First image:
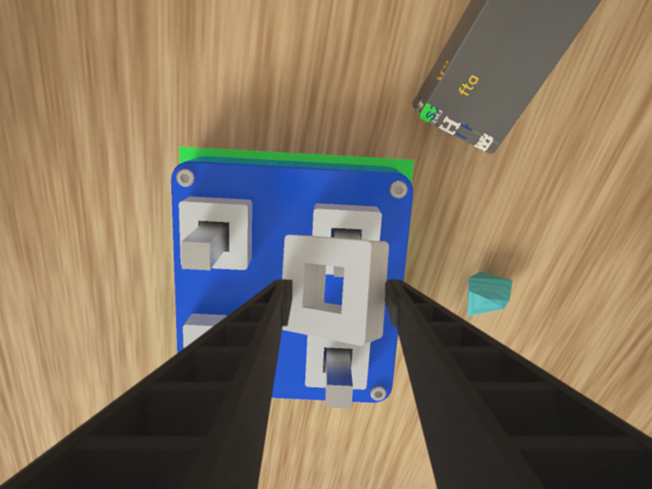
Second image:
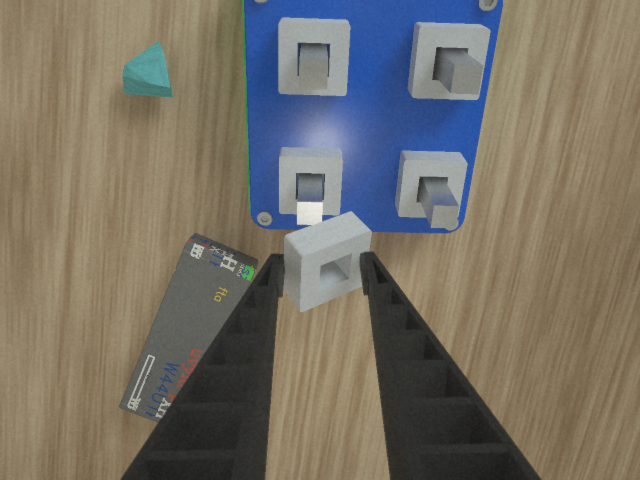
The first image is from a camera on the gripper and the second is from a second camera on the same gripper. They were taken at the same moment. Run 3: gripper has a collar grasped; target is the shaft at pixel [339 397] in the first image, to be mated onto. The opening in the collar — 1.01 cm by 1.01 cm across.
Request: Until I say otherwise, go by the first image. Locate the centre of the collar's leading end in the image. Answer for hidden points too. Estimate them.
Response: (343, 284)
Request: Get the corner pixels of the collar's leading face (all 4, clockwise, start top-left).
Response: (307, 235), (389, 241), (382, 338), (302, 322)
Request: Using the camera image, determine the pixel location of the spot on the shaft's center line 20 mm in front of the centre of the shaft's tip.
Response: (341, 441)
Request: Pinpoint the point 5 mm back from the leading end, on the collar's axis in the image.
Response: (333, 286)
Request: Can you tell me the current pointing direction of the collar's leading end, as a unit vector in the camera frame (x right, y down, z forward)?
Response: [0.51, 0.00, 0.86]
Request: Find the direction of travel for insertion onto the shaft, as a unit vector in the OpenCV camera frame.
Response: [0.00, -0.27, 0.96]
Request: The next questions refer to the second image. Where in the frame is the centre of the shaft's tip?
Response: (313, 74)
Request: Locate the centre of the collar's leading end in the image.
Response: (317, 251)
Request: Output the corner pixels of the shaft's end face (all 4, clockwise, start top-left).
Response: (299, 59), (328, 60), (327, 89), (298, 88)
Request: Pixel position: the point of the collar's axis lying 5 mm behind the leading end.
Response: (326, 262)
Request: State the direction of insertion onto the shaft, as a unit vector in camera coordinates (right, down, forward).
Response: [-0.01, -0.48, 0.88]
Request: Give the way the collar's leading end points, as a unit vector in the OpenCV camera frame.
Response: [-0.52, -0.59, 0.62]
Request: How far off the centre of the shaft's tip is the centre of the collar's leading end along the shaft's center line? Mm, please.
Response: 20.8 mm
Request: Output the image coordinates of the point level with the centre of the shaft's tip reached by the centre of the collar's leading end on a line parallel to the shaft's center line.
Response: (317, 218)
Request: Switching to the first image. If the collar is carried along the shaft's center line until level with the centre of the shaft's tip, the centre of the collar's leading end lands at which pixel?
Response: (340, 258)
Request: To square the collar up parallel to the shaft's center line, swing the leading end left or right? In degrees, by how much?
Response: left, 29°
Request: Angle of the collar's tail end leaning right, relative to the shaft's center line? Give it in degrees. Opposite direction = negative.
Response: -29
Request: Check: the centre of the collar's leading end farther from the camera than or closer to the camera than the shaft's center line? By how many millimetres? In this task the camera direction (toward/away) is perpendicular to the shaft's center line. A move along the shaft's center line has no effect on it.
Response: closer, 44.6 mm
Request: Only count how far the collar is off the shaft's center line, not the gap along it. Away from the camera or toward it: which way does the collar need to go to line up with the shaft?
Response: away
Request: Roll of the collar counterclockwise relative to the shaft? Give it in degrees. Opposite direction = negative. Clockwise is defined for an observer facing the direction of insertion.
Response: 3
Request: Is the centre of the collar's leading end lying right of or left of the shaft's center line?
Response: right
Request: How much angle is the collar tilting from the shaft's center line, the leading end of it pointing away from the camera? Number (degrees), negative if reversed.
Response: 18
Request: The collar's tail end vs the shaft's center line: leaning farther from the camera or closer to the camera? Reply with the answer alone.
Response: closer
